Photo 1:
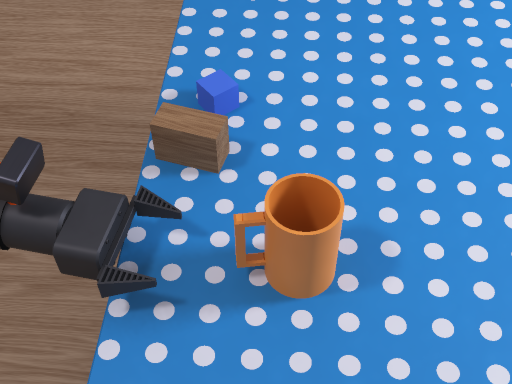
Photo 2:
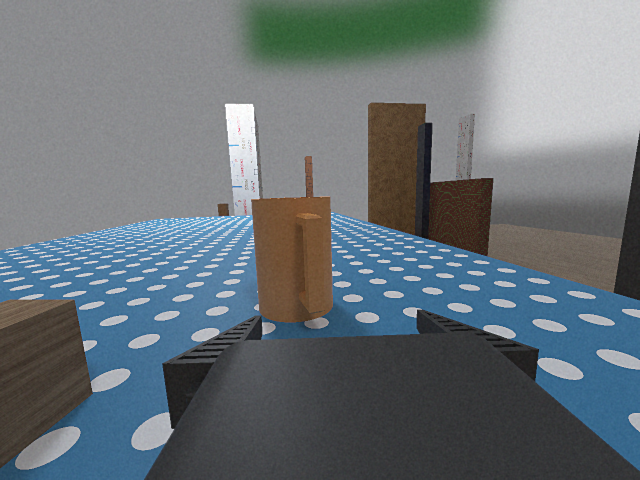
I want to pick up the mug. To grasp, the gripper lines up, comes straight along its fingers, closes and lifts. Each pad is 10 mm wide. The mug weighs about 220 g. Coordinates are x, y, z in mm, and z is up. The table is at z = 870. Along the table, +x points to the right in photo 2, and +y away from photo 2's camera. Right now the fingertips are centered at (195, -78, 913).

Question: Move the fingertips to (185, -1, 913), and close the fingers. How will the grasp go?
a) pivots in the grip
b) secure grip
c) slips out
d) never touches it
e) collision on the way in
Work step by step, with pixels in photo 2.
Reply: Open fingertips: (270, 276) and (369, 273)
Their height above the table: 43 mm
Way in: clear.
The fingers overlap it by 16 mm from their tips.
Width at the pads: 13 mm
Once gripped, the pads press on it head-on.
Weight: about 220 g
Center of mass: (296, 261)
The pads can hold that.
Answer: b

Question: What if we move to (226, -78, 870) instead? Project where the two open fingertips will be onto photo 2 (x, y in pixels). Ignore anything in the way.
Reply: (326, 399) and (472, 393)

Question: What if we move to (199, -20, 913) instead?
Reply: (285, 285) and (393, 281)

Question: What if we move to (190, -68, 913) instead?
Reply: (256, 315) and (401, 310)

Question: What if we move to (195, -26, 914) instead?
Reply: (277, 286) and (390, 282)
